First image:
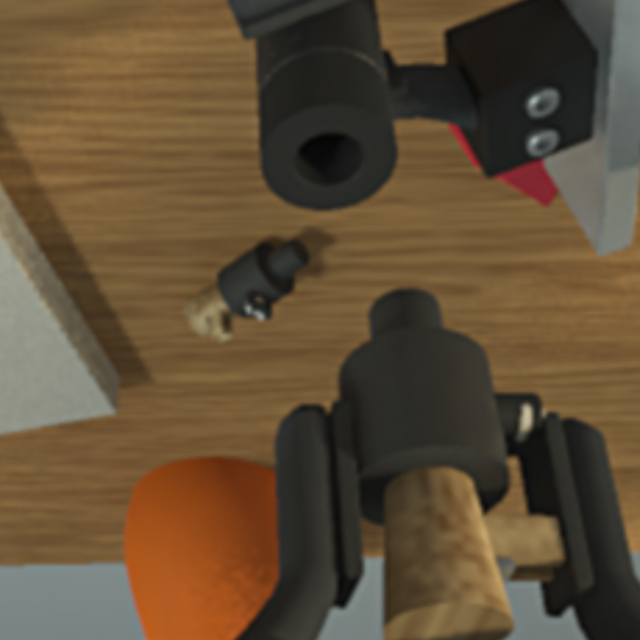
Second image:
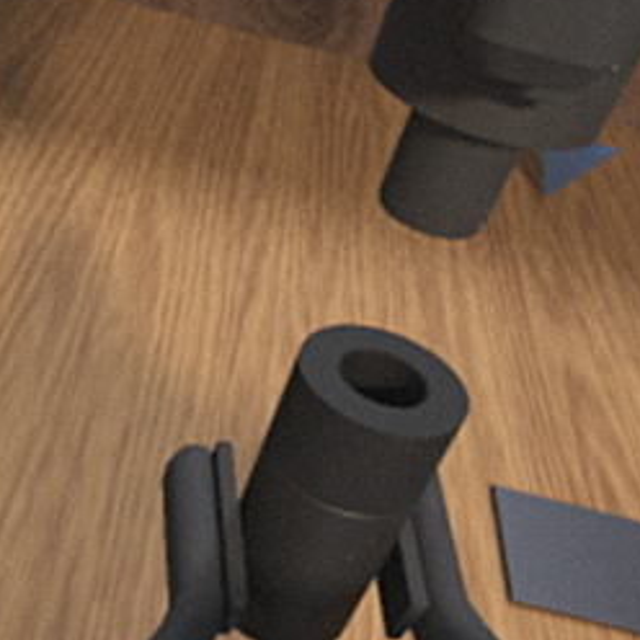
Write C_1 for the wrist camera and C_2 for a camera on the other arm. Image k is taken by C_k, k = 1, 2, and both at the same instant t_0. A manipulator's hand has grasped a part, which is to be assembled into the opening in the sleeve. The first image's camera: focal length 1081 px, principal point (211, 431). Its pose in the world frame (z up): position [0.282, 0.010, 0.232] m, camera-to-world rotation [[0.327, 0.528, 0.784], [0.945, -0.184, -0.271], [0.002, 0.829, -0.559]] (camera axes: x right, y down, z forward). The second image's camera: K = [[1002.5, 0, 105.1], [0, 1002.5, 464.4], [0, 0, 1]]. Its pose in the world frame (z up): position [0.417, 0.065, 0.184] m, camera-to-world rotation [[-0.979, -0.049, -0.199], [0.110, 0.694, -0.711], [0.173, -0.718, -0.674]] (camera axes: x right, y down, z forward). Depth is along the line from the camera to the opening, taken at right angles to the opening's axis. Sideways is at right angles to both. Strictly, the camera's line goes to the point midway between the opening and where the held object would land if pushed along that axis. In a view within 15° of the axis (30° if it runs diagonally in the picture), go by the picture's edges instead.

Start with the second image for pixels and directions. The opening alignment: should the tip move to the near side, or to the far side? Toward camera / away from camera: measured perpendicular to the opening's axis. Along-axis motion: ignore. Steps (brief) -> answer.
The second image: tip at (428, 211), opening at (383, 377)
The first image: tip at (403, 310), opening at (328, 160)
Let g be the gap along the axis, d the offset away from the second image's camera, and s the offset to the right in the second image
s ≈ -2.5 mm
In the second image it looks 12.6 mm out along the axis: 0.84 g + 0.54 d + 0.01 s = 12.6
In the first image it looks 6.9 mm across the axis (right is positive): -0.93 d + 0.37 s = 6.9
Solving: g = 20.4 mm, d = -8.4 mm
=> far side

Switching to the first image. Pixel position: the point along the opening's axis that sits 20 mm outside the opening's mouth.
(340, 283)

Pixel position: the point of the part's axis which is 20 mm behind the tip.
(423, 456)

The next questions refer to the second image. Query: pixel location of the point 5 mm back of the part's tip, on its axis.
(456, 150)

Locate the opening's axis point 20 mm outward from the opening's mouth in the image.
(475, 186)

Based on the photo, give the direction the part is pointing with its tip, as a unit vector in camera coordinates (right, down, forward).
[-0.18, 0.71, 0.68]

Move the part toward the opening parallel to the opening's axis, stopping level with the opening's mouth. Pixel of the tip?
(336, 413)

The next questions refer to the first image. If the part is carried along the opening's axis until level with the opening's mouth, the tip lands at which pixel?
(386, 187)
